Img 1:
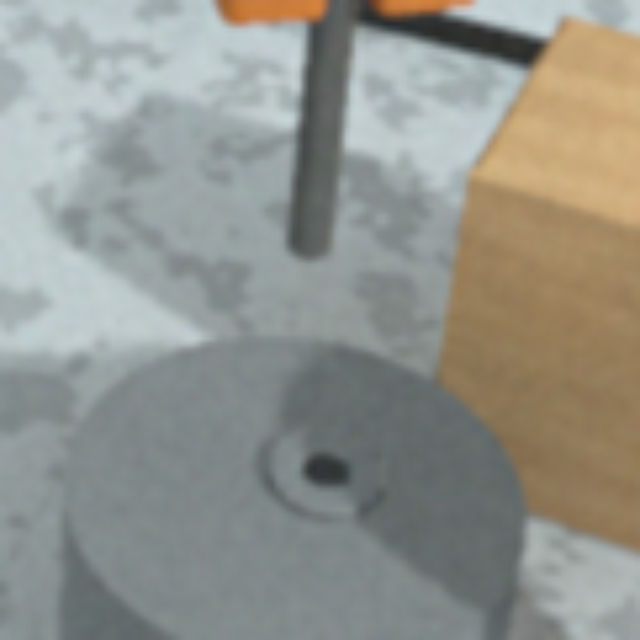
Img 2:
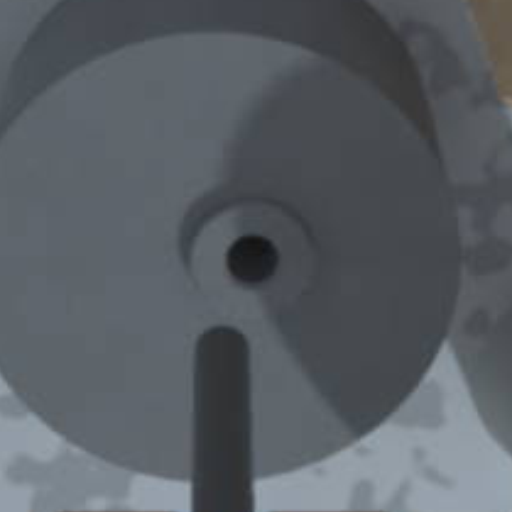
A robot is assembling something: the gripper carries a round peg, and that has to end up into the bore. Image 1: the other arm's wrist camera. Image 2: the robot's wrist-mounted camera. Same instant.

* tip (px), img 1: (308, 250)
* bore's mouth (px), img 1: (326, 467)
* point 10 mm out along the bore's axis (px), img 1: (334, 405)
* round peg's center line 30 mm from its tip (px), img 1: (331, 27)
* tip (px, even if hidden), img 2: (222, 347)
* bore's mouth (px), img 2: (252, 261)
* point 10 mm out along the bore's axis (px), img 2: (253, 305)
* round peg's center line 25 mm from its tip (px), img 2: (222, 492)
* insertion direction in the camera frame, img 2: [0.00, -0.27, 0.96]
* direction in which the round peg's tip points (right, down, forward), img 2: [0.00, -0.25, 0.97]
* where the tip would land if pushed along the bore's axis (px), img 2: (222, 213)
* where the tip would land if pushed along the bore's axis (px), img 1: (288, 436)

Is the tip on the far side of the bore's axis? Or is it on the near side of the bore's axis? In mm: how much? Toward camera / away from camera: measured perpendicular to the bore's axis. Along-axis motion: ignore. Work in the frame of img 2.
near side, 6 mm

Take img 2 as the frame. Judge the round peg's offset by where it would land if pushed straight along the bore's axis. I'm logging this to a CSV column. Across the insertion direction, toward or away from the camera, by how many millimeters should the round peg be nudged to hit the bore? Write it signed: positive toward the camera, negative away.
-6

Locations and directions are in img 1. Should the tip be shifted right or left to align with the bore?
right

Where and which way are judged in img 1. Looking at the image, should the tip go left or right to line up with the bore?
right
